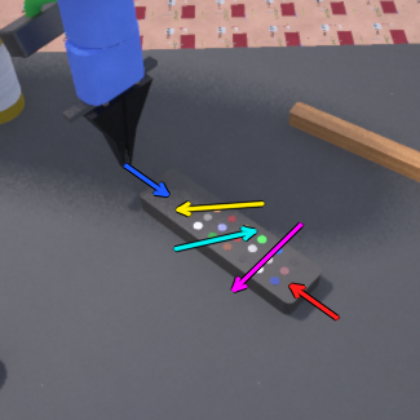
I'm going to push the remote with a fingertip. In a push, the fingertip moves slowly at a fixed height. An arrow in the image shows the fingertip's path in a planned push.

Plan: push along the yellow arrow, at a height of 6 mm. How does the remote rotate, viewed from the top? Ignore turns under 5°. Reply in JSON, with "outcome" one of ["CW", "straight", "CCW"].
{"outcome": "CCW"}
